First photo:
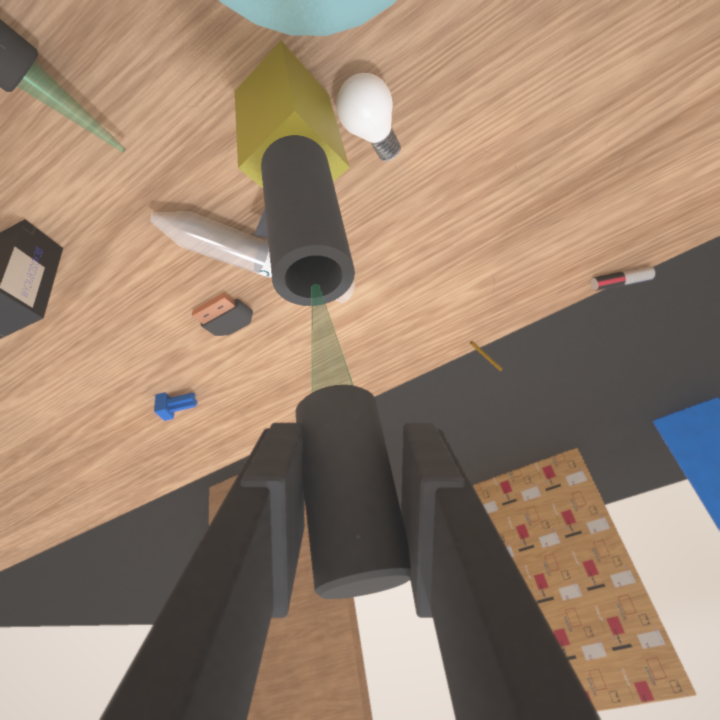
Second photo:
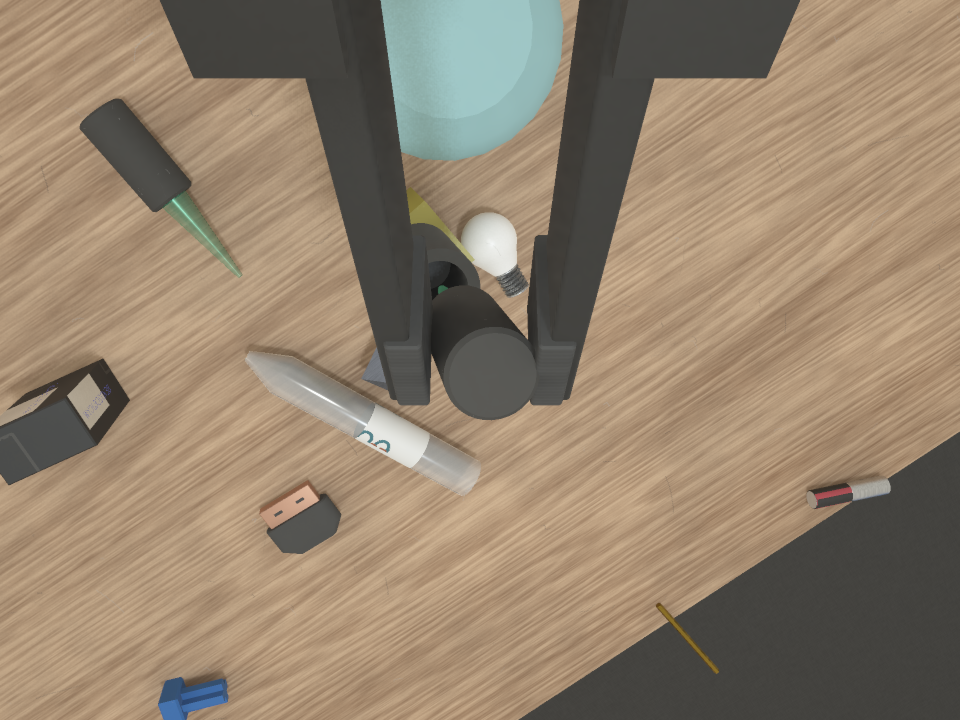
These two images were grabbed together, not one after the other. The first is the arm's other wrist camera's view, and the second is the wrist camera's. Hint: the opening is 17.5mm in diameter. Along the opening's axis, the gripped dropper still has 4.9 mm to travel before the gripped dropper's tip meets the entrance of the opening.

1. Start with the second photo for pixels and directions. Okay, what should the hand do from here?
It's lined up and straight, so slide it straight in.

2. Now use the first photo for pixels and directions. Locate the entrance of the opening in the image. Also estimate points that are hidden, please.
(314, 277)

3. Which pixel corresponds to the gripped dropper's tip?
(315, 286)

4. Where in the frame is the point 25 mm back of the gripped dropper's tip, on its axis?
(327, 354)

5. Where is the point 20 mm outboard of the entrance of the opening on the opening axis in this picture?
(322, 328)

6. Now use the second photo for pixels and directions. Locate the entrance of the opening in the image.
(440, 289)

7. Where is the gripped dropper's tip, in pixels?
(442, 289)

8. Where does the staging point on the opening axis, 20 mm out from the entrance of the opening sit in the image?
(449, 304)

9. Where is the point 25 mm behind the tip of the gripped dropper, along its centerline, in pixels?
(453, 309)

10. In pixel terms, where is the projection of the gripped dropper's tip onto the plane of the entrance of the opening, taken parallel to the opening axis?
(439, 285)

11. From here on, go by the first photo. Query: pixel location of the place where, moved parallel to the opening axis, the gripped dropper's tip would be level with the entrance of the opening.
(313, 275)

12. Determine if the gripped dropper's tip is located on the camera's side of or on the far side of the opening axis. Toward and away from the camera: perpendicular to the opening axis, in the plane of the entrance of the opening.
camera's side

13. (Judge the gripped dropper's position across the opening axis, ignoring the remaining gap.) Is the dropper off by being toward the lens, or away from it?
Toward the lens, 1.1 mm.
